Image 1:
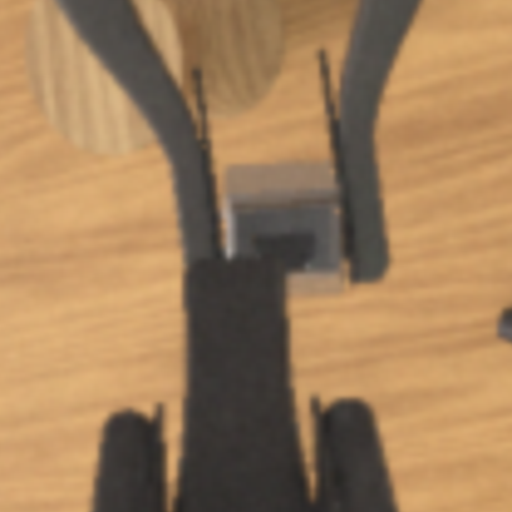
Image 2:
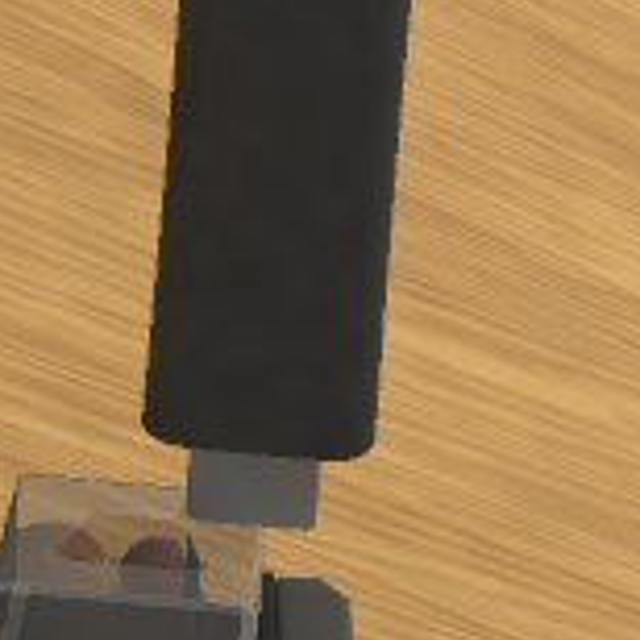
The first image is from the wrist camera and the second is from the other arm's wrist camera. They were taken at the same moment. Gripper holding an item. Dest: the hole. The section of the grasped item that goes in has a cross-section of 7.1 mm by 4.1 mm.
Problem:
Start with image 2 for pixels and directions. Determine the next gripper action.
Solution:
Shift the item 0.006 m left and 0.002 m to the near side. Then guide it straight in.
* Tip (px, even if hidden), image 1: [234, 279]
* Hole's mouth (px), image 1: [285, 253]
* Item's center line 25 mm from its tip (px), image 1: [237, 351]
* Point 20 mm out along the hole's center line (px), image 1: [293, 307]
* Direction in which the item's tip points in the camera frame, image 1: [-0.01, -0.19, 0.98]
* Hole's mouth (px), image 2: [133, 536]
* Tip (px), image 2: [252, 505]
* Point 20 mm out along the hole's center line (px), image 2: [149, 206]
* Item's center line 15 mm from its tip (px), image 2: [273, 263]
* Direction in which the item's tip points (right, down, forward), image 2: [-0.05, 0.83, 0.56]
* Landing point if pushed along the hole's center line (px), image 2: [251, 521]
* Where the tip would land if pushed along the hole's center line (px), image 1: [234, 276]
